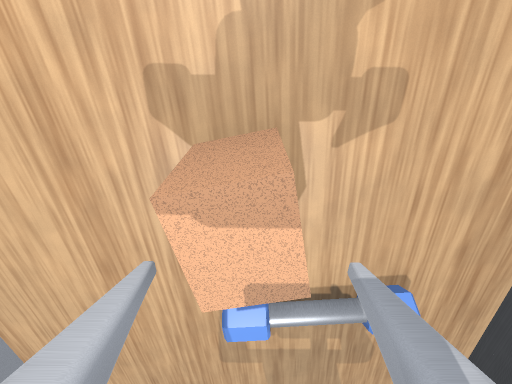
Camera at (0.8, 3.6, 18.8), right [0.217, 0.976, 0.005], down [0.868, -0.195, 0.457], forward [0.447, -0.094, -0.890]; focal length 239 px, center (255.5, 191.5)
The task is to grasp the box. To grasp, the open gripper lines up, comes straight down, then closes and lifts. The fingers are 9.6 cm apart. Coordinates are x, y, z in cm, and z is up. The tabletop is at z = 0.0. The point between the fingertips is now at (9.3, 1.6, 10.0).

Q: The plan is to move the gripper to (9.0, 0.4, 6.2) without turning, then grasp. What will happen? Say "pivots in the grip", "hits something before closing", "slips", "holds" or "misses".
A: holds

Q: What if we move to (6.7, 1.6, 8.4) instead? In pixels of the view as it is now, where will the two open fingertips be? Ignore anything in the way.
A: (145, 204) and (335, 206)

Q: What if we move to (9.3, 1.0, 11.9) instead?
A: (126, 301) and (350, 302)
